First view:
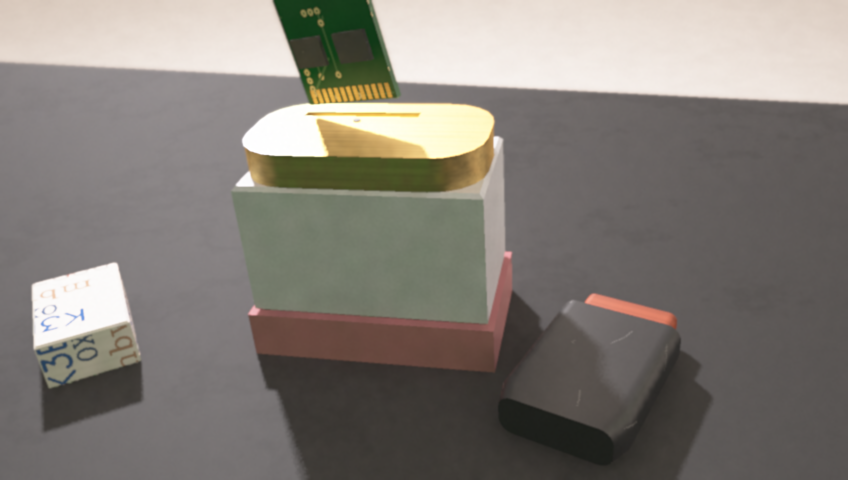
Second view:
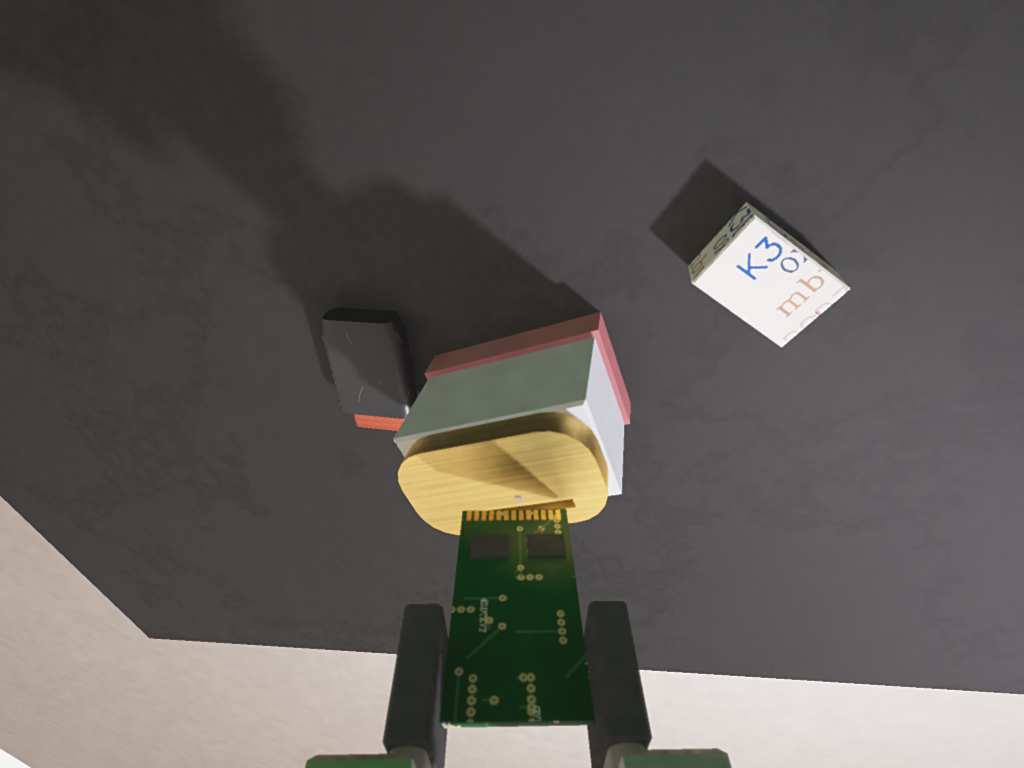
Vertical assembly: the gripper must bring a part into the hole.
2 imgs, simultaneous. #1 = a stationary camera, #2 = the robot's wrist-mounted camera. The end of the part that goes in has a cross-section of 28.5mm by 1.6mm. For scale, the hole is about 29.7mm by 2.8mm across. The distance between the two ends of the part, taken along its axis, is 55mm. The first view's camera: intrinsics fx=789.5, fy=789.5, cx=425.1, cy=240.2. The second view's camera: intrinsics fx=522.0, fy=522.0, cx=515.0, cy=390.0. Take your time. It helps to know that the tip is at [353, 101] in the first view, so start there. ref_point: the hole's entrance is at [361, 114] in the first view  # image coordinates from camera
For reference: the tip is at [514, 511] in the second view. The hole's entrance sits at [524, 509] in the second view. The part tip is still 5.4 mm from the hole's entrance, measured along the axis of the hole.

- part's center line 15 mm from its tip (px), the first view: [333, 41]
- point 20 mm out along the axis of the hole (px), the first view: [352, 35]
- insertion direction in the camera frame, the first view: [0.07, 0.87, 0.49]
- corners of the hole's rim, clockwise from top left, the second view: [476, 512], [572, 499], [575, 506], [480, 518]
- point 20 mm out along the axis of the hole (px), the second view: [510, 568]
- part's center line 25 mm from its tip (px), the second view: [515, 587]
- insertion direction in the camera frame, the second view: [0.19, -0.56, 0.80]
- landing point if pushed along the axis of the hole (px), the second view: [518, 497]
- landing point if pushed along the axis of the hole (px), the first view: [356, 121]

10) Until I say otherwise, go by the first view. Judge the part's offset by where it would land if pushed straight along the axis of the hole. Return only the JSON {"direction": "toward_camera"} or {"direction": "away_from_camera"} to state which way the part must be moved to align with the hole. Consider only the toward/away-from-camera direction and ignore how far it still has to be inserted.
{"direction": "away_from_camera"}

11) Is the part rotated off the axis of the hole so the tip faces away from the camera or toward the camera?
toward

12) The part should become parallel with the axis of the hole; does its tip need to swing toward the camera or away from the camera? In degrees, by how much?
away, 4°

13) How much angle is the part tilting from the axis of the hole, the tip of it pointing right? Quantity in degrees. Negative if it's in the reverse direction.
12

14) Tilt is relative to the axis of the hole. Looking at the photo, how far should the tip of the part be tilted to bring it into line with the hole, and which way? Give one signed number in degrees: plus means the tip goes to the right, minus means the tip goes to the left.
-12°

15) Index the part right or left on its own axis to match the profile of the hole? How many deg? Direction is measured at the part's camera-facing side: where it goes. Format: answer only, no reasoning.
right, 21°

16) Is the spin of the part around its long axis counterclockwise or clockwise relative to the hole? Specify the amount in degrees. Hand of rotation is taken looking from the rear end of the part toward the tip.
clockwise, 21°

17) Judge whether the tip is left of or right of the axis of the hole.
left

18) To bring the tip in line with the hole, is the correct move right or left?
right

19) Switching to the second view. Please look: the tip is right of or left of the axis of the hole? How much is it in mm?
left, 2.6 mm

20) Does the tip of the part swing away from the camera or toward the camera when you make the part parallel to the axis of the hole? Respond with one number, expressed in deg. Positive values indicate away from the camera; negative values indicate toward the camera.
-6
